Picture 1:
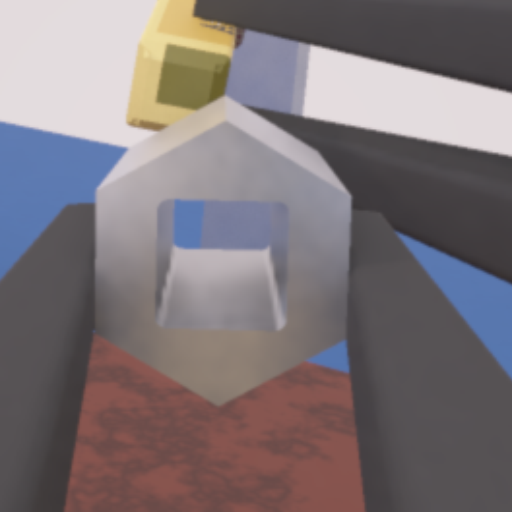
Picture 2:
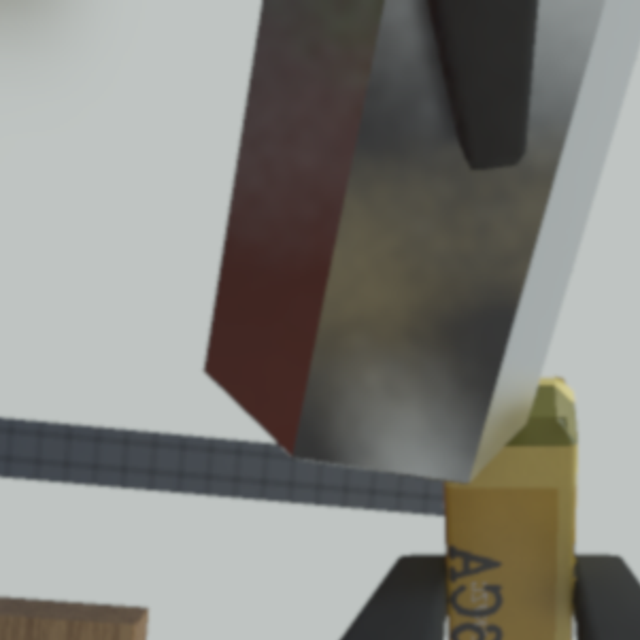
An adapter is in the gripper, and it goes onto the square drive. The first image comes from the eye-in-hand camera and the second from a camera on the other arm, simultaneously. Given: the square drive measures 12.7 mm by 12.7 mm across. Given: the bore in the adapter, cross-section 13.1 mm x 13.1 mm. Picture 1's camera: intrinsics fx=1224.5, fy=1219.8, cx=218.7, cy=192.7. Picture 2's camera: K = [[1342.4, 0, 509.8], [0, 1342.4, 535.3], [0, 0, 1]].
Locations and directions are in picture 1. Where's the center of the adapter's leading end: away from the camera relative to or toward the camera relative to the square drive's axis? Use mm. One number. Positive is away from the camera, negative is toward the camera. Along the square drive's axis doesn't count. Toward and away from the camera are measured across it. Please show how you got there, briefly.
Picture 1: leading end at (222, 202), square drive at (176, 95)
Picture 2: leading end at (369, 400), square drive at (510, 396)
Let g be the gap along the axis, d the offset away from picture 1's camera, and s the offset to the right in picture 1
s ≈ 8.9 mm
In picture 1 it looks 12.1 mm out along the axis: 0.32 g + 0.95 d - 0.08 s = 12.1
In picture 2 it looks -0.4 mm out along the axis: 0.9 g - 0.43 s = -0.4
Solving: g = 3.8 mm, d = 12.2 mm
Answer: 12.2
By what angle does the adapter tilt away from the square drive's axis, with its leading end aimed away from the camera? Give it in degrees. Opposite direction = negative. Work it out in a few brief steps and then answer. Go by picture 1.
If it were straight, the adapter would be seen about 23° from end-on
It's seen about 8° from end-on
Its back end leans 23 - 8 = 15° toward the camera, so its leading end points away from the camera
Answer: 15
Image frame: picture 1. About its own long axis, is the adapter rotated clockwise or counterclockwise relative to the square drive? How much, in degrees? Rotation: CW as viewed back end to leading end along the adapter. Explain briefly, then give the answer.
Across its leading end, its midline runs from (129, 199) to (315, 204)
Matched to the square drive, that would run from (131, 184) to (313, 219)
So it's rolled about 10° counterclockwise
Answer: counterclockwise, 10°
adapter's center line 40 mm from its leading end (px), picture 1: (222, 257)
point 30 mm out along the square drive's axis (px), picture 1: (153, 177)
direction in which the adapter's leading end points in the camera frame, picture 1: [0.00, -0.13, 0.99]
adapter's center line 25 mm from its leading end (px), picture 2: (433, 123)
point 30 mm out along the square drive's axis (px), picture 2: (510, 71)
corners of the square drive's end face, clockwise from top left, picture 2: (457, 373), (563, 373), (567, 421), (453, 421)
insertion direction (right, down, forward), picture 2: [0.00, 0.86, 0.52]
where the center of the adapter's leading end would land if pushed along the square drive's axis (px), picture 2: (371, 439)
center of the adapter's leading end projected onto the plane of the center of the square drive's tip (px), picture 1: (224, 191)
